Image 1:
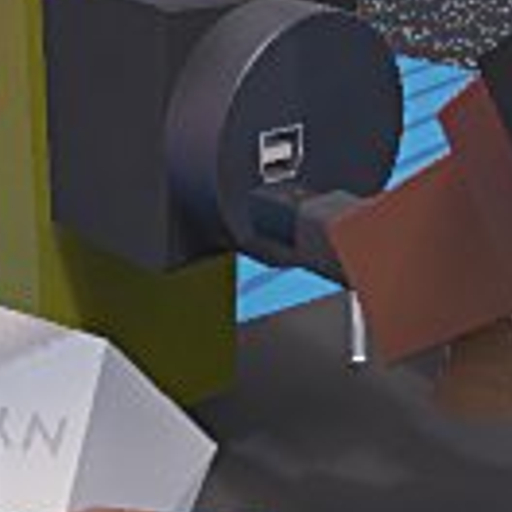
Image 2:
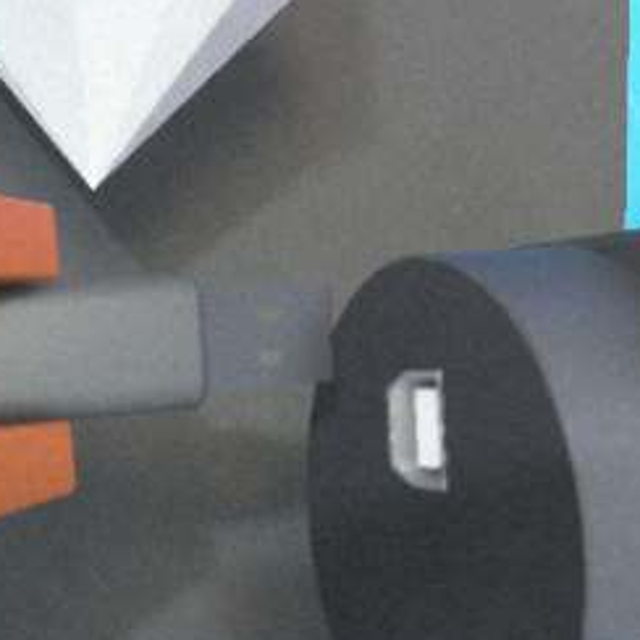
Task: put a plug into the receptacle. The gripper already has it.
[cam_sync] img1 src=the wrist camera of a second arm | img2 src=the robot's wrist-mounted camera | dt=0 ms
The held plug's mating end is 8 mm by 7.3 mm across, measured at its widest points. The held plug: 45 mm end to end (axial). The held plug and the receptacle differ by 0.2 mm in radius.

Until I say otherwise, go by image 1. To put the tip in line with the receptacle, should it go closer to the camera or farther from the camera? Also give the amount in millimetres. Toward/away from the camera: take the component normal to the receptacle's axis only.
Farther, 5.0 mm
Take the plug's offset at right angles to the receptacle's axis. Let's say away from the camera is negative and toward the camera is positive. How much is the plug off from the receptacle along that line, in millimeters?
+5.0 mm
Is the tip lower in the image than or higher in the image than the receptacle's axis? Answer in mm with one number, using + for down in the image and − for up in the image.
8.9
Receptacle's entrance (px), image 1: (281, 154)
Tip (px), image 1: (266, 207)
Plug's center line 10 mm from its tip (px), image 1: (309, 224)
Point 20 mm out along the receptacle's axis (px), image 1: (368, 186)
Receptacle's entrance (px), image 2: (415, 429)
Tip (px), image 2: (314, 333)
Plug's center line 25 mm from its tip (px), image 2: (28, 353)
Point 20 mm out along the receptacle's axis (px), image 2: (190, 450)
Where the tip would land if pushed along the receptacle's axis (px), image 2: (377, 328)
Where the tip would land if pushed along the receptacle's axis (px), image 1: (242, 197)
